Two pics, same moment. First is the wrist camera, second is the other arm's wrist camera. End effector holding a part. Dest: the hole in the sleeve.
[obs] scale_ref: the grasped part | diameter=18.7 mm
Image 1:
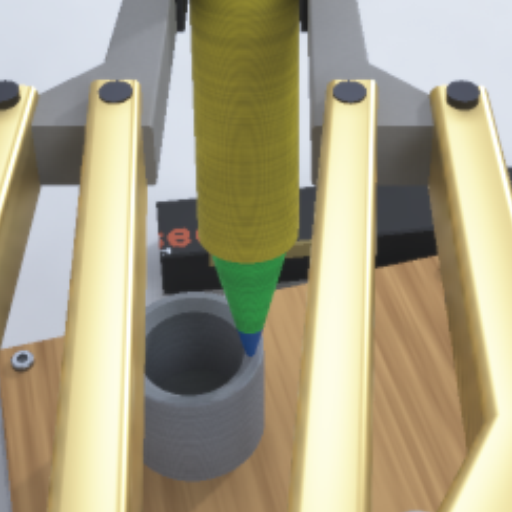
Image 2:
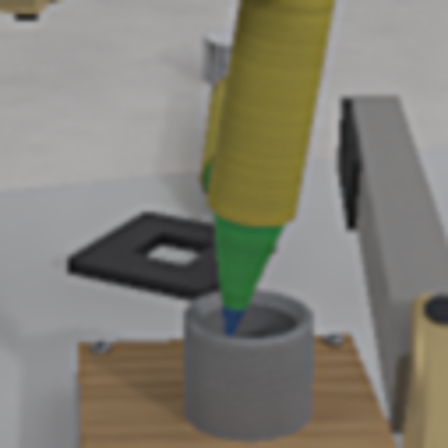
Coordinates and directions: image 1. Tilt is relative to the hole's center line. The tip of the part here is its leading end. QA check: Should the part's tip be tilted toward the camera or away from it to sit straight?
The tip should be tilted 9° away from the camera.
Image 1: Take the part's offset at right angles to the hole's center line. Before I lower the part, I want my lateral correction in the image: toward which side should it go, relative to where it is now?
The left.
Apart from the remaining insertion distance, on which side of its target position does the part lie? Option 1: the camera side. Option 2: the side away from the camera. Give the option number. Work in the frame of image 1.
1
